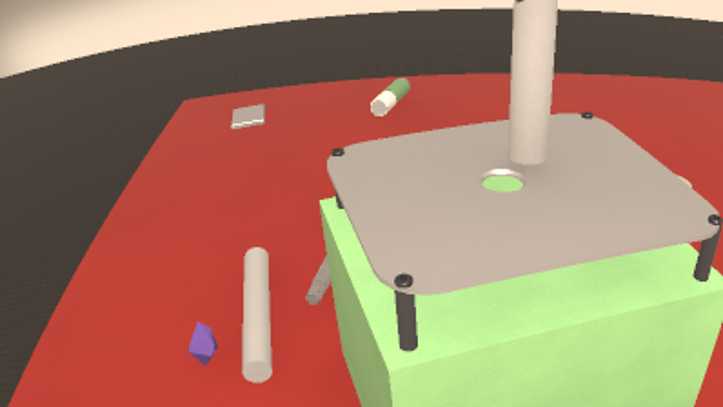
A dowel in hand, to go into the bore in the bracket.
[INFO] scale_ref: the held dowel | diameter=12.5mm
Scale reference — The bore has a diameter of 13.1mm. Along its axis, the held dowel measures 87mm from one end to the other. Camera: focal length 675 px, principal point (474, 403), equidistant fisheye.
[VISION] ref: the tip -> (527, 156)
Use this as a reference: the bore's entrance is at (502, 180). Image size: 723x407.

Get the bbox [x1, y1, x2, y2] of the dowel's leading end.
[507, 148, 546, 164]
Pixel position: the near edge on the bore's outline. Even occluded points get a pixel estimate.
(501, 190)
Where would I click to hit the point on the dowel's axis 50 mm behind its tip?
(535, 6)
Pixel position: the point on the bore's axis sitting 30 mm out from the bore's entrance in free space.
(505, 90)
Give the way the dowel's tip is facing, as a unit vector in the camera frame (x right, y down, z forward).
[-0.01, 0.68, 0.73]
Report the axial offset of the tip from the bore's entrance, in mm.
3.5 mm
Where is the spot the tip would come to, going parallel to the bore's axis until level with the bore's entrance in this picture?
(526, 165)
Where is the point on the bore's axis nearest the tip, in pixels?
(503, 170)
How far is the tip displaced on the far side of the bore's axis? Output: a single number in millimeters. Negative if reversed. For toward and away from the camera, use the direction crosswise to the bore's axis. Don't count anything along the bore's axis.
11.0
